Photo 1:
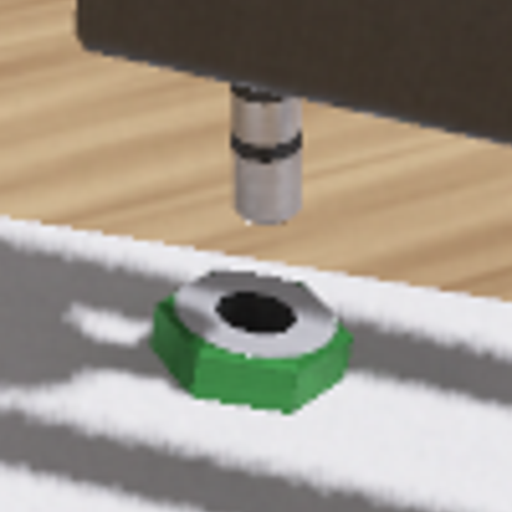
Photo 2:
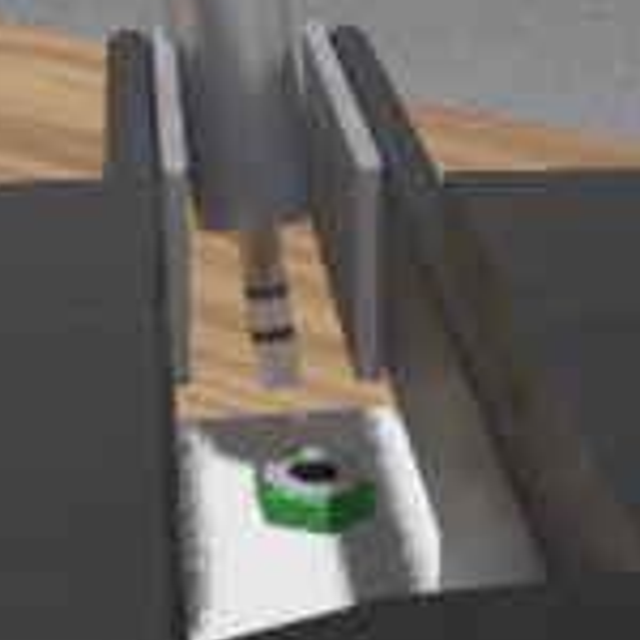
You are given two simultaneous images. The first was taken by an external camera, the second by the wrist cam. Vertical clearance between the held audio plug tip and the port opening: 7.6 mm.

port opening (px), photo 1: (255, 314)
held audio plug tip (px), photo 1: (267, 212)
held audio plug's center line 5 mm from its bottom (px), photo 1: (266, 129)
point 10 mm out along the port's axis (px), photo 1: (285, 146)
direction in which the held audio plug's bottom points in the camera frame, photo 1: [0.06, 0.81, 0.58]
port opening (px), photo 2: (313, 472)
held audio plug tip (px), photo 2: (280, 387)
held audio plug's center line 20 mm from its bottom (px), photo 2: (245, 146)
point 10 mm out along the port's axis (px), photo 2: (313, 358)
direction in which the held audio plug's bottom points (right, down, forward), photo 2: [0.15, 0.99, 0.05]
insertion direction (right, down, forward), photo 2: [0.02, 0.98, 0.20]
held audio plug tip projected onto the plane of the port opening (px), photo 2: (280, 472)
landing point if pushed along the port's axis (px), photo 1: (245, 339)
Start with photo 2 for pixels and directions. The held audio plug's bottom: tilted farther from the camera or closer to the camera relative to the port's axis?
closer
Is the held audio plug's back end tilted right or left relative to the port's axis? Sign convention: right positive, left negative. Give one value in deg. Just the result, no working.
-7.9
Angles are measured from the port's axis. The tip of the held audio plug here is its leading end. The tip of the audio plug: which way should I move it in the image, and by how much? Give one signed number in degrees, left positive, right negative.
7.9°
